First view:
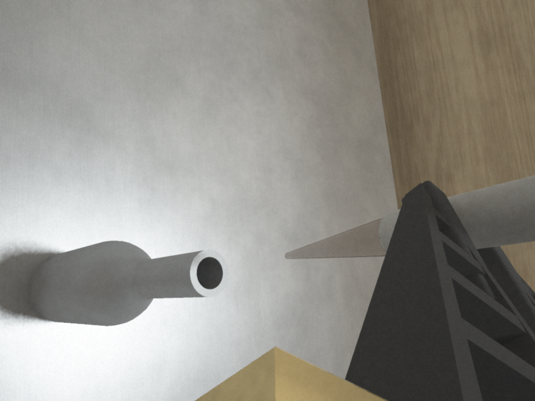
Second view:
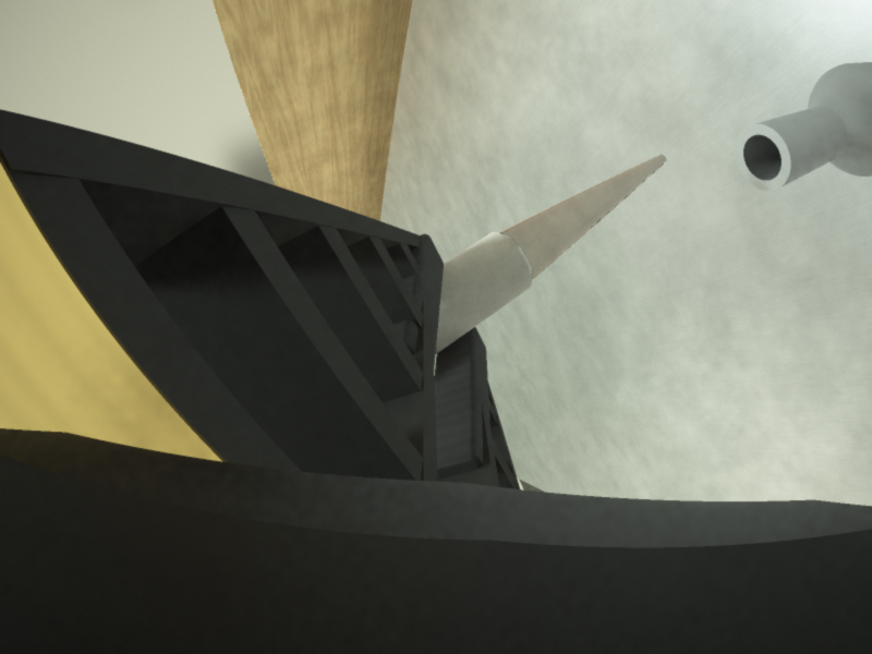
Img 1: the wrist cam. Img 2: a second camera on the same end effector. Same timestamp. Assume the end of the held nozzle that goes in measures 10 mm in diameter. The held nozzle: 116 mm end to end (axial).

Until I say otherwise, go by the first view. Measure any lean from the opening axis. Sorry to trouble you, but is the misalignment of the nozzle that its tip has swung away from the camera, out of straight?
Yes
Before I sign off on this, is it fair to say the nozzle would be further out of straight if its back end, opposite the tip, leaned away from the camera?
No
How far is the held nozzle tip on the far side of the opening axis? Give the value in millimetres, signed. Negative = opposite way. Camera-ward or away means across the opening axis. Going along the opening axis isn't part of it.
8.2
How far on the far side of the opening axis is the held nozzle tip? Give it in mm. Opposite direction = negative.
8.2
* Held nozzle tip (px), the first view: (287, 255)
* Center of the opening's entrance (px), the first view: (210, 273)
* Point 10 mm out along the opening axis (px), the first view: (227, 271)
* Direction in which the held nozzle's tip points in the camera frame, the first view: [-0.56, 0.22, 0.80]
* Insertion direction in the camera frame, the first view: [-0.69, 0.18, 0.70]
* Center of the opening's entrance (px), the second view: (762, 157)
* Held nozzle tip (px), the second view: (662, 158)
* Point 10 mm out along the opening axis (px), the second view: (742, 165)
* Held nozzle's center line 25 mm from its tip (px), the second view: (584, 210)
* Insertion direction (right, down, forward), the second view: [0.89, -0.41, 0.20]
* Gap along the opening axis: 31.1 mm
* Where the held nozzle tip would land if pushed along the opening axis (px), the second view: (738, 134)
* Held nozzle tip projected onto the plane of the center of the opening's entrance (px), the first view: (227, 263)
